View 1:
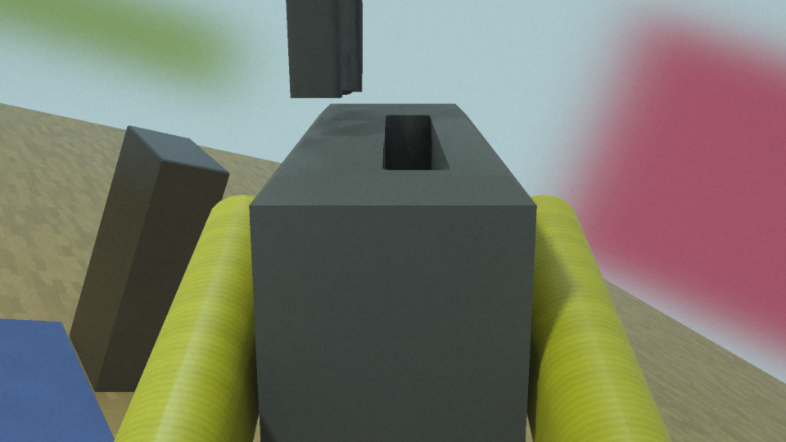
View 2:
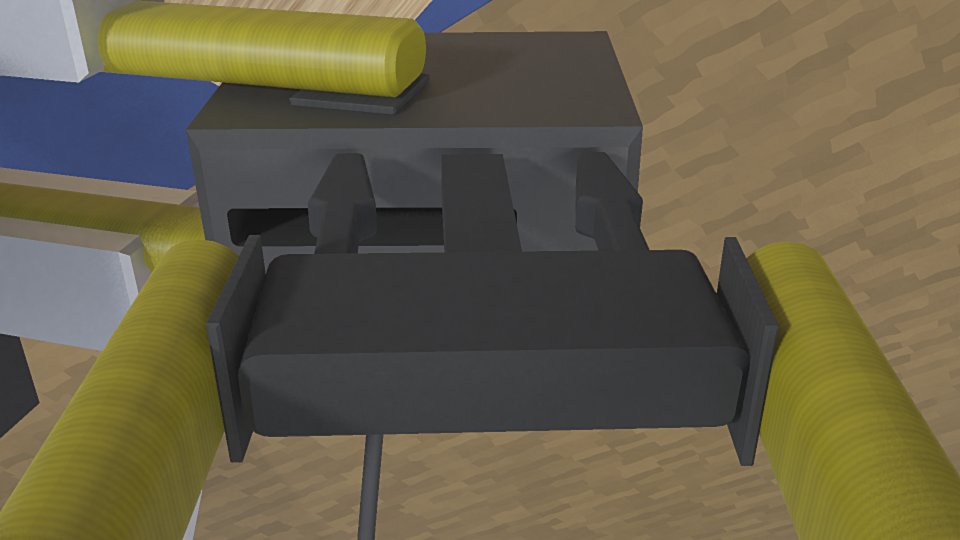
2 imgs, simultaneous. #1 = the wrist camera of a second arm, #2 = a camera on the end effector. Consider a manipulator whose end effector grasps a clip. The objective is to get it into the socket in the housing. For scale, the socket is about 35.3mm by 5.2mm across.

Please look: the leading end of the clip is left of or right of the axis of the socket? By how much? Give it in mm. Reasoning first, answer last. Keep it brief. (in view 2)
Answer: Leading end at [471, 171], socket at [372, 227]
Gap along the axis ≈ 3.0 mm
Pushed straight in, it lands at [472, 161]
Its miss has a component of 88.1 px right
Scale that way ≈ 8.36 px/mm
Offset = 88.1 / 8.36 = 10.5 mm
So: right, 10.5 mm

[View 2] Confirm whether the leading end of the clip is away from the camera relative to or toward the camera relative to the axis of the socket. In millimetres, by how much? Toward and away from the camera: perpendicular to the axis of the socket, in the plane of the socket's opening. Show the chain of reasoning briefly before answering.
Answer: View 2: leading end at [471, 171], socket at [372, 227]
View 1: leading end at [332, 94], socket at [410, 136]
Let g be the gap along the axis, d the offset away from view 2's camera, and s the offset to the right in view 2
s ≈ 10.5 mm
In view 2 it looks -8.9 mm out along the axis: 0.47 g + 0.88 d - 0.09 s = -8.9
In view 1 it looks 4.7 mm out along the axis: 0.99 g - 0.02 d + 0.14 s = 4.7
Solving: g = 3.0 mm, d = -10.7 mm
So: toward, 10.7 mm

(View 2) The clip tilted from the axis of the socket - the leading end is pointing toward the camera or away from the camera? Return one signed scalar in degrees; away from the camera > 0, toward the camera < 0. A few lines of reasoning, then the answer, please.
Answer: If it were straight, the clip would be seen about 24° from end-on
It's seen about 24° from end-on
Its rear end leans 24 - 24 = 0°
So: 0

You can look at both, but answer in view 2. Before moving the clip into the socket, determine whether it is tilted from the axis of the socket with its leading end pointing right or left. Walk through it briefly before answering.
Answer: Leading end at [471, 171]
30 mm back along its center line: [488, 311]
If it were straight, that would be at [464, 311]
The difference has a component of 23.5 px right
At about 11.46 px/mm, that's 23.5 / 11.46 = 2.1 mm
Its rear end leans asin(2.1 / 30) = 4° that way, so its leading end points left
So: left

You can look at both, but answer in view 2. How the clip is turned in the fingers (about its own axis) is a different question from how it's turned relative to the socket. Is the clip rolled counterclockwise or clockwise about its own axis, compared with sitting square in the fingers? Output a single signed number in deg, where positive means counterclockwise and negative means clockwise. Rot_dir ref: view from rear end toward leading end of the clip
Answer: -1

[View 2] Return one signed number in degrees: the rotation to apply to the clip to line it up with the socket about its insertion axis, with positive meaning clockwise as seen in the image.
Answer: -2
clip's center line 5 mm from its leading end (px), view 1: [331, 48]
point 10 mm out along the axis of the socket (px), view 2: [362, 267]
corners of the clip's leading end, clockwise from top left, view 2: [333, 153], [608, 151], [604, 189], [335, 191]
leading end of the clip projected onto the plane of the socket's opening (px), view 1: [333, 120]
